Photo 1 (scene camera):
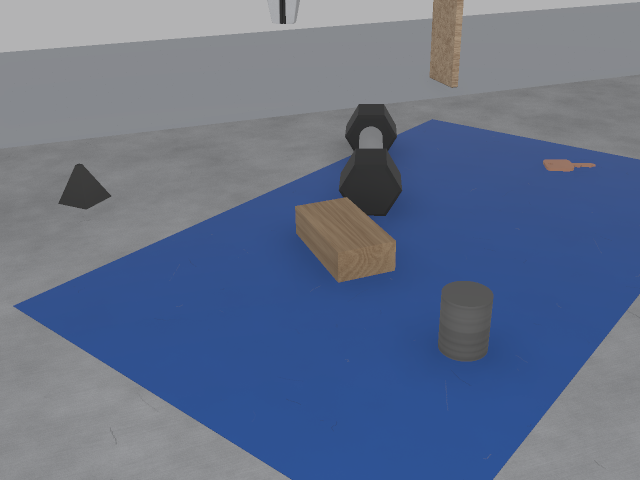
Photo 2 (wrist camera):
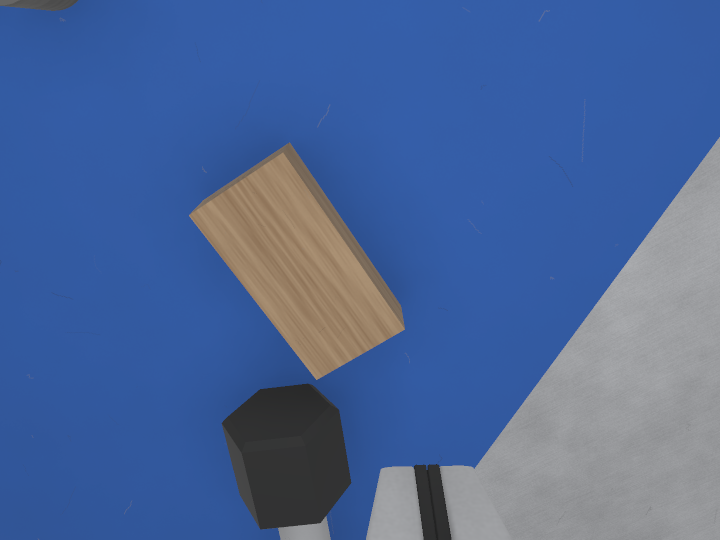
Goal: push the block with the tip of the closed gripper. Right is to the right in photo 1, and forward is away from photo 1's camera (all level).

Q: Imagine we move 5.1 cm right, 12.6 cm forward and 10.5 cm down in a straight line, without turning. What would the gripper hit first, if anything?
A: Nothing
